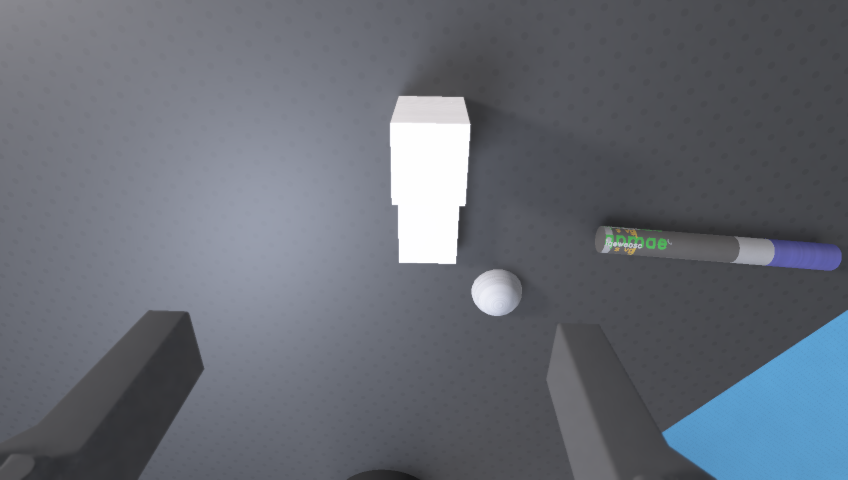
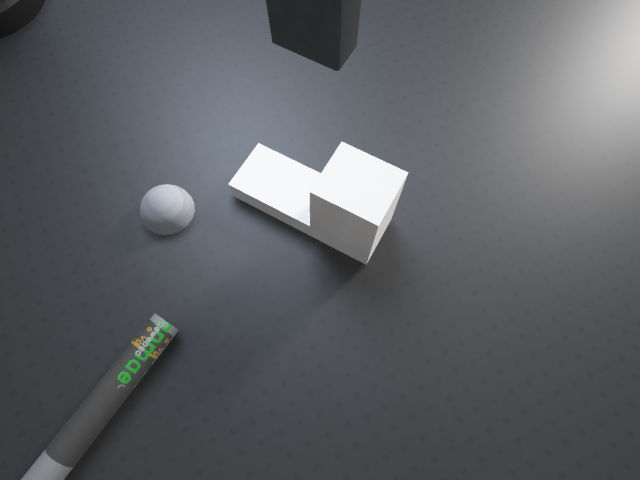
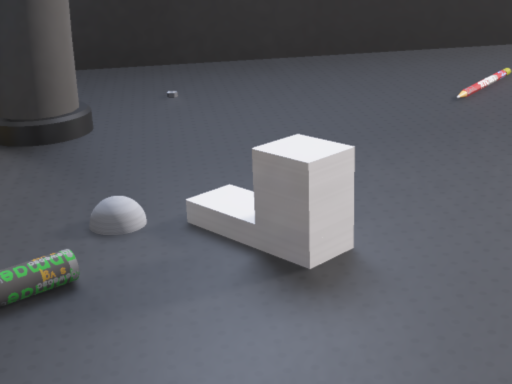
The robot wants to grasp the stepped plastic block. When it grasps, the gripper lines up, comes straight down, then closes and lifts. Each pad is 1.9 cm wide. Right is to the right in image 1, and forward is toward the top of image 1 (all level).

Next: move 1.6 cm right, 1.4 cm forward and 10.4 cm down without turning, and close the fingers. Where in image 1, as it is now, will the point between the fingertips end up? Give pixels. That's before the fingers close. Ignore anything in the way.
(437, 154)

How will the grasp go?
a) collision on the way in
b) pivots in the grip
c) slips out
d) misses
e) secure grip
d

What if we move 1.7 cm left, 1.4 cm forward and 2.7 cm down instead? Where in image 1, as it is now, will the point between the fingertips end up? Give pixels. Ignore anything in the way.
(322, 244)
